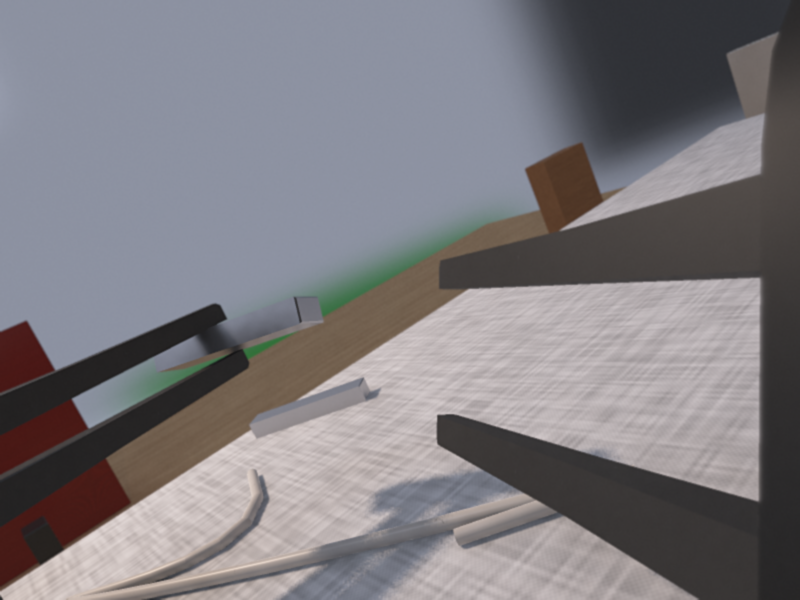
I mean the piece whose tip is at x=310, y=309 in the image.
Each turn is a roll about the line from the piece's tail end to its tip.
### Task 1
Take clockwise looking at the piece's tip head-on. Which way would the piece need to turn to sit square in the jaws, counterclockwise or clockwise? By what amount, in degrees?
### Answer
21 deg counterclockwise
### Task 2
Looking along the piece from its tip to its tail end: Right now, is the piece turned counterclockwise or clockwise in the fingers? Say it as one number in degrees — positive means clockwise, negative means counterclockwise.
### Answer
21
